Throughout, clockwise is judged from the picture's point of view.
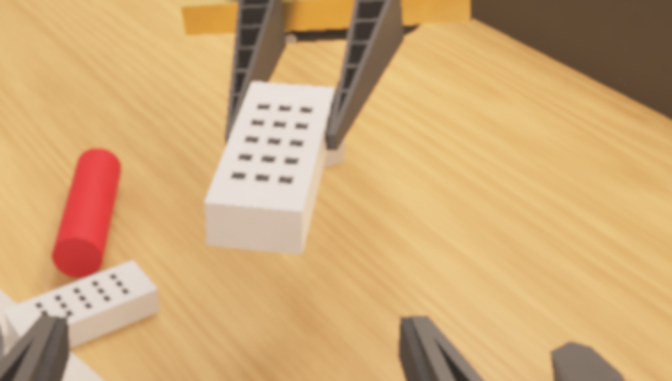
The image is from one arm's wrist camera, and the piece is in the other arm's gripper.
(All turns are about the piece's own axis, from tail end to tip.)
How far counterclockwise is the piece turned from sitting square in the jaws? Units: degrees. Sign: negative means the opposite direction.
-7
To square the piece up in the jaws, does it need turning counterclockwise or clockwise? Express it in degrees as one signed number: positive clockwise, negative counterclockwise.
-7
